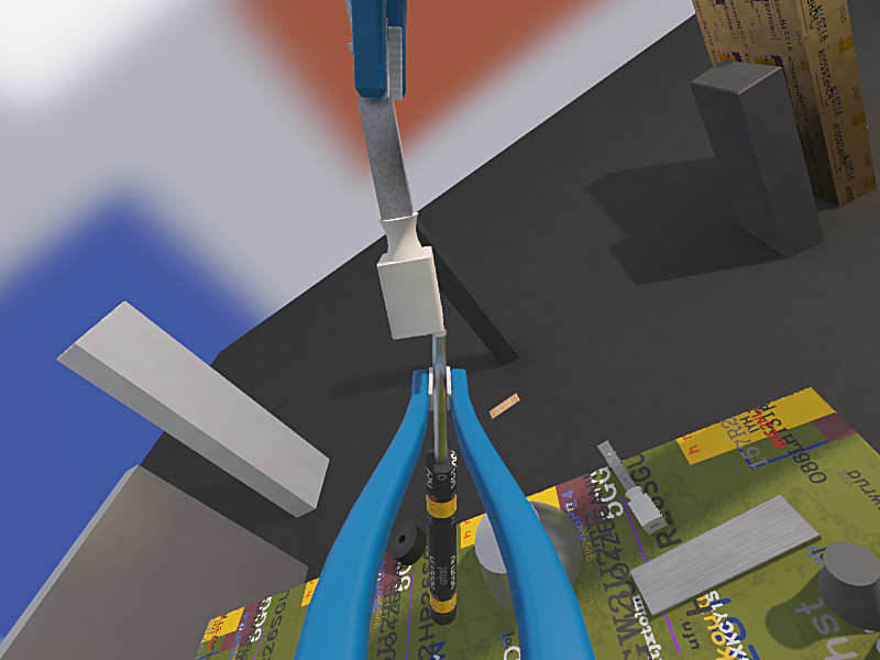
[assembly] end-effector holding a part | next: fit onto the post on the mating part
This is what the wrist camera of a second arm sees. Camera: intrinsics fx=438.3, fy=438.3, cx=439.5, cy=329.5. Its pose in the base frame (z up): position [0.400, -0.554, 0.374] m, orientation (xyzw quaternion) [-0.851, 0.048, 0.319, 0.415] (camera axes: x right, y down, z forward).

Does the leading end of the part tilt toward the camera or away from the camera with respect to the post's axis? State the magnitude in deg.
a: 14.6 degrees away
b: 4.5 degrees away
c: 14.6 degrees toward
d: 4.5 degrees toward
d
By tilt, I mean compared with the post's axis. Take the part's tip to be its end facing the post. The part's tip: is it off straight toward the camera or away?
Toward, by 4.5°.
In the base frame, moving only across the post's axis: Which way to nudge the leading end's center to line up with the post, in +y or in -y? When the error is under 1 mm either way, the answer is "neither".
+y
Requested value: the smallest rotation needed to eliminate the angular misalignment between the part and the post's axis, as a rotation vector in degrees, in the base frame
[1, 9, -3]
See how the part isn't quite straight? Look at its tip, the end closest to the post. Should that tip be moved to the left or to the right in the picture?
Left
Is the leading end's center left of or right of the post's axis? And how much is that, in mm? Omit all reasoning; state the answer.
left, 6.7 mm
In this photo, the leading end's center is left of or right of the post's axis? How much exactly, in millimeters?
left, 6.7 mm
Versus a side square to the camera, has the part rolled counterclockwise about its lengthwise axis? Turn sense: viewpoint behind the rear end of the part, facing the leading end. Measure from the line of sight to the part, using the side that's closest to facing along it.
no
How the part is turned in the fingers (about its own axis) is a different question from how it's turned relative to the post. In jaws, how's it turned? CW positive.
-11.4°
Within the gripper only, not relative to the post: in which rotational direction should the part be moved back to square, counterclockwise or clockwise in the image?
Clockwise
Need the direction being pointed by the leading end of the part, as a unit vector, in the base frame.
[-0.37, -0.31, -0.87]
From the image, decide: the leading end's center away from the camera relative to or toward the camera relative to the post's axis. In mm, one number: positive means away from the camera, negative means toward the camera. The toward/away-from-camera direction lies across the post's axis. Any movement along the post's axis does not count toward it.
-7.3
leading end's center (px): [419, 325]
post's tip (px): [439, 332]
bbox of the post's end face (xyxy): [431, 328, 446, 336]
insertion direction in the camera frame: [0.01, 0.90, 0.43]
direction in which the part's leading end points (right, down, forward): [0.16, 0.92, 0.36]
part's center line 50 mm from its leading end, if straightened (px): [413, 161]
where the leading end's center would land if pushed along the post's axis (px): [419, 342]
